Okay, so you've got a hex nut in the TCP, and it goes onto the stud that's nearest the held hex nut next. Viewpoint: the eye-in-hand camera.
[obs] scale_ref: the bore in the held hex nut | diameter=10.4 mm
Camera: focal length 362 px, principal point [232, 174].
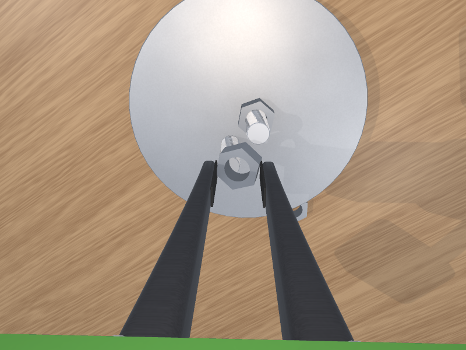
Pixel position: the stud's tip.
[228, 166]

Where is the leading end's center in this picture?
[241, 162]

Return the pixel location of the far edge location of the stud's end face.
[228, 176]

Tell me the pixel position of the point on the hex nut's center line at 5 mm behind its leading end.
[238, 166]

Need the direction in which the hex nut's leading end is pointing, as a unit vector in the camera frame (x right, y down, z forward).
[0.22, -0.38, 0.90]

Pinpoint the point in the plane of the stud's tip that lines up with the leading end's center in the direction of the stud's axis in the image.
[241, 157]

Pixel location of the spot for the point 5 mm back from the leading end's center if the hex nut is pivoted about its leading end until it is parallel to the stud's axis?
[241, 166]

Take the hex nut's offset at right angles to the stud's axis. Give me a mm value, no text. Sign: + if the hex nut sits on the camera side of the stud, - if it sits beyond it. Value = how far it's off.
4

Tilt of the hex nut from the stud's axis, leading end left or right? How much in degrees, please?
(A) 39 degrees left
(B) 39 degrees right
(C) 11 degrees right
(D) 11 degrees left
C

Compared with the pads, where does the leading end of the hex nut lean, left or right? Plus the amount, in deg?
Right, 11 degrees

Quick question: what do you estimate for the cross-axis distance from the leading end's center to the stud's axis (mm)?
7 mm
